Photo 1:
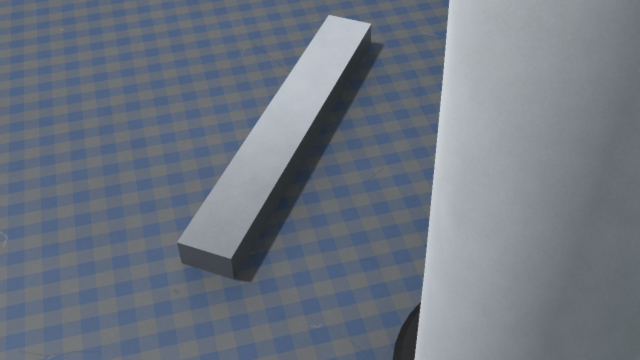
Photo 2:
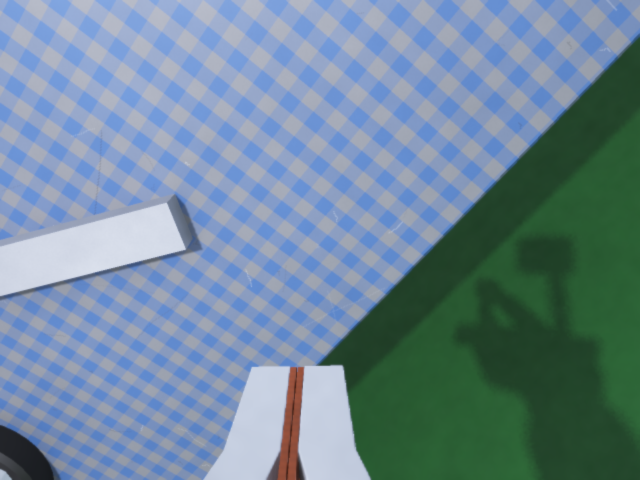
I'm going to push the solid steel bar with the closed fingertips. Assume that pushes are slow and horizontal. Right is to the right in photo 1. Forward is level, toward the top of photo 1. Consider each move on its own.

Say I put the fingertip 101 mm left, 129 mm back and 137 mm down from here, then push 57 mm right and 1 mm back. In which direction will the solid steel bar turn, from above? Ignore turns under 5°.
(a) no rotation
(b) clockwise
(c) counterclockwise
b

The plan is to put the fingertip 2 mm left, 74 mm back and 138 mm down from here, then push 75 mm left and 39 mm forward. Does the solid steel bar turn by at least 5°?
Yes

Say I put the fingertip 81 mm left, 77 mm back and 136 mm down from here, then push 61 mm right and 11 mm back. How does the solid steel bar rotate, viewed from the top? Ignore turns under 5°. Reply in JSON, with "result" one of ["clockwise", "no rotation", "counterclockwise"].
{"result": "clockwise"}

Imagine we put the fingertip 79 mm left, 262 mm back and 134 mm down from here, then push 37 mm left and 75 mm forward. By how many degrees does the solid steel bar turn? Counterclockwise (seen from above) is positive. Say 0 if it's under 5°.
-26

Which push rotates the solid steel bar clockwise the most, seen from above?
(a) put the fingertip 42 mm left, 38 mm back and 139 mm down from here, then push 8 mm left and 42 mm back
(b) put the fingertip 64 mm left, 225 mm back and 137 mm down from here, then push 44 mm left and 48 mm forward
(b)

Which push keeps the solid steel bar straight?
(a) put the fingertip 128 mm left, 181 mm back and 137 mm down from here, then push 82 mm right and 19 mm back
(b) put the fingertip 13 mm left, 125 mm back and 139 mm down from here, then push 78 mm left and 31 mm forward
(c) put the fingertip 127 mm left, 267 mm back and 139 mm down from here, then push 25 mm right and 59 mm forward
(c)
